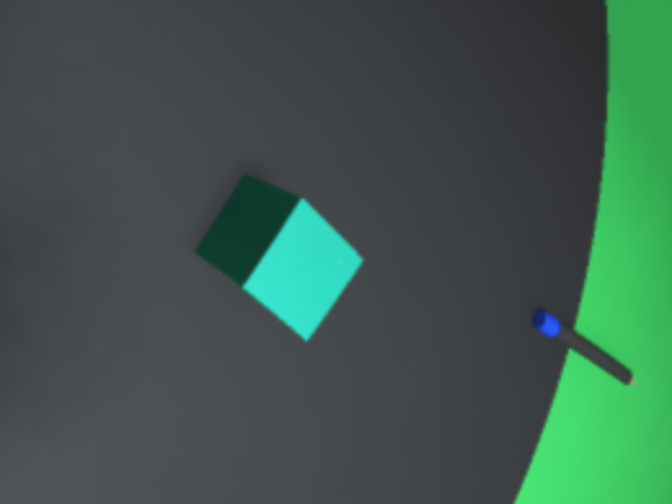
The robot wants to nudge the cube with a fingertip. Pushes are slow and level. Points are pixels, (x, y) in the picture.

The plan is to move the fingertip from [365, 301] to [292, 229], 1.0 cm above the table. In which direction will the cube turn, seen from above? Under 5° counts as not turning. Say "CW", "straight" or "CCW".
CCW
